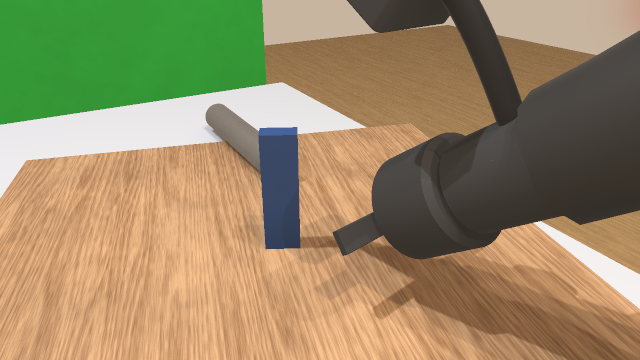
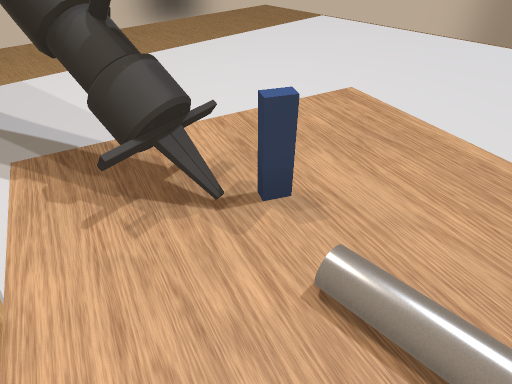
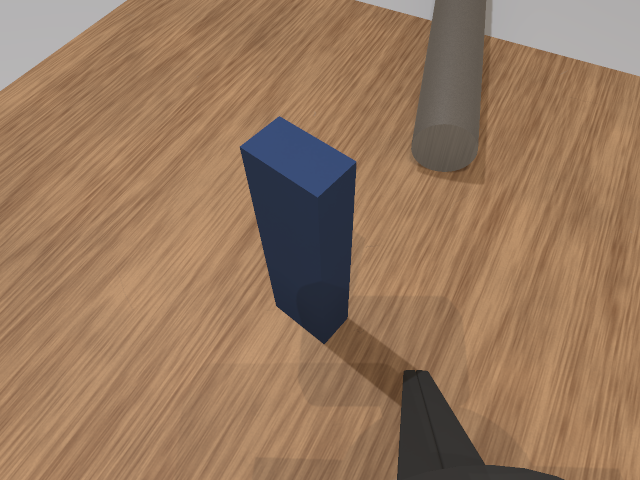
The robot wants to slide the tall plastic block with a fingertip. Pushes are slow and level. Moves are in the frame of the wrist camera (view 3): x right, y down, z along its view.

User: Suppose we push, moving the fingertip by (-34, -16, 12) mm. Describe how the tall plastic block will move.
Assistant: It slides, and turns clockwise by about 15° (seen from above).
